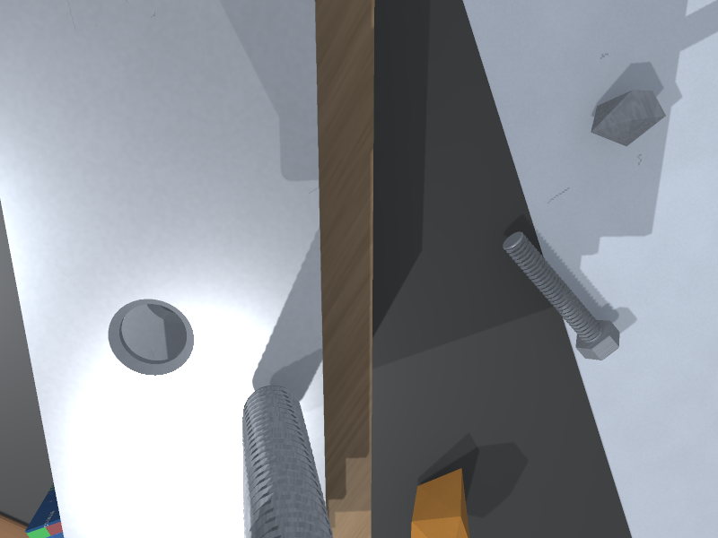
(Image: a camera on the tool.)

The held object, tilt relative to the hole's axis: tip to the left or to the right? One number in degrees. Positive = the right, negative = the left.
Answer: -3
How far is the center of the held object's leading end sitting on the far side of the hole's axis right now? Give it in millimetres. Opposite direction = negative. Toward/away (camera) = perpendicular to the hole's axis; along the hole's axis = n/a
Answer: +4.1
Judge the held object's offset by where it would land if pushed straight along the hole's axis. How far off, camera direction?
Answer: 4.1 mm too far from the camera.
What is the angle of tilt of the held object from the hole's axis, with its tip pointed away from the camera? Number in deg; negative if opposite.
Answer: +11
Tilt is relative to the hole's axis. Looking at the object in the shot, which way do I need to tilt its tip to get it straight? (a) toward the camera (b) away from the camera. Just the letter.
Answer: a
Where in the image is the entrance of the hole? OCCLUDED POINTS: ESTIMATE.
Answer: (151, 338)
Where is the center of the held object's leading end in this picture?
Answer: (271, 411)
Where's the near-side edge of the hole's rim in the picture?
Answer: (159, 308)
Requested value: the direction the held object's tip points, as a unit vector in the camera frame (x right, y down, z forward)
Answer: [-0.18, -0.16, 0.97]
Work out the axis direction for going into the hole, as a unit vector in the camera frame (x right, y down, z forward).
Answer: [-0.06, -0.33, 0.94]
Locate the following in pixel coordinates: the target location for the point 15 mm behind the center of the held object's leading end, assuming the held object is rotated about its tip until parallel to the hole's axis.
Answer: (262, 483)
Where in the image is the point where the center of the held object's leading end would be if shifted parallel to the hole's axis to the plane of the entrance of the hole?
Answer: (273, 399)
